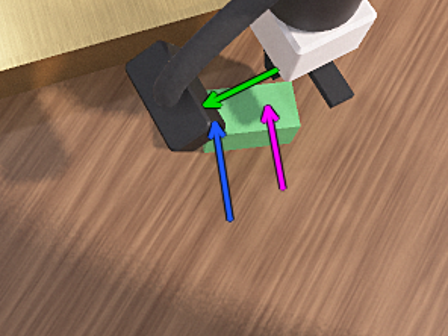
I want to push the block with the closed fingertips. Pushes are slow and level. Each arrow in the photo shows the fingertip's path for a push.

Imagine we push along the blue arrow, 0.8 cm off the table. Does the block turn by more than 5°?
Yes.
